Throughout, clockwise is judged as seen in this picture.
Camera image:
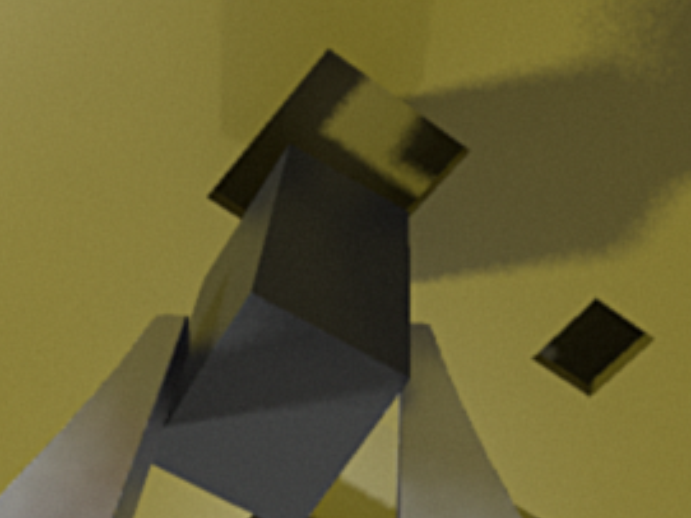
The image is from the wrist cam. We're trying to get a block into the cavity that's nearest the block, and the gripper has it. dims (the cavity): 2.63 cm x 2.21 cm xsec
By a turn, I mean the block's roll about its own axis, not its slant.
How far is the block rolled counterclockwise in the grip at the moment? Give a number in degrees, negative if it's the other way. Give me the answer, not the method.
-30
